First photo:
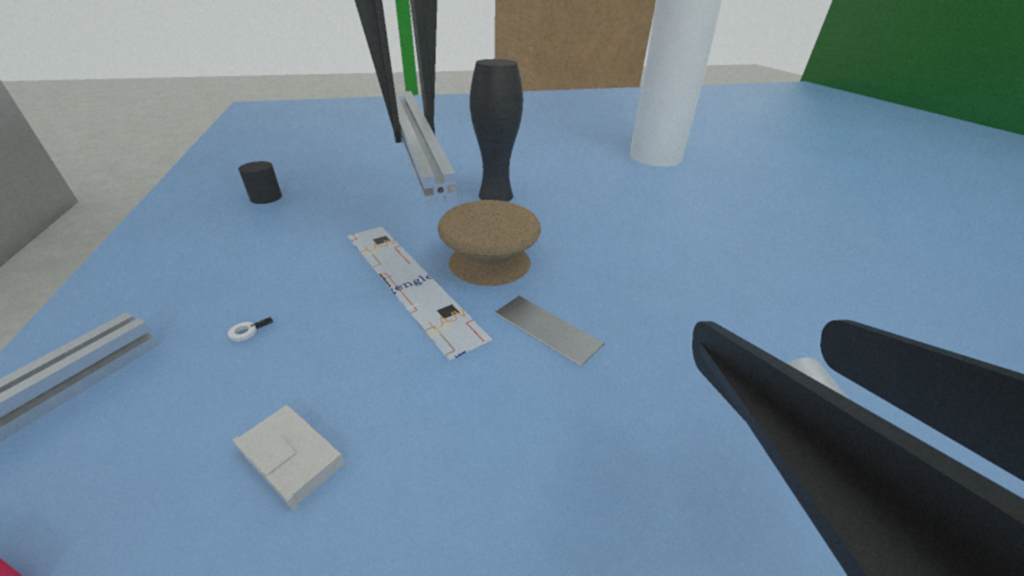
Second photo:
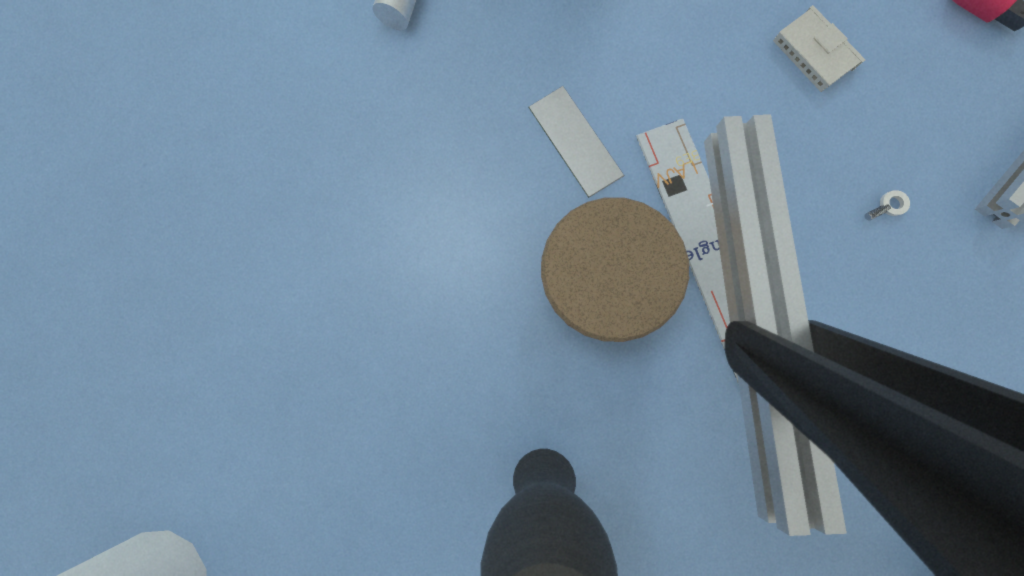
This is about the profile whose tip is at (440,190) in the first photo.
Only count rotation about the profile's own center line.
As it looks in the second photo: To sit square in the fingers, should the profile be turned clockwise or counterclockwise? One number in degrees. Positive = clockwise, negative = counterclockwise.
-3
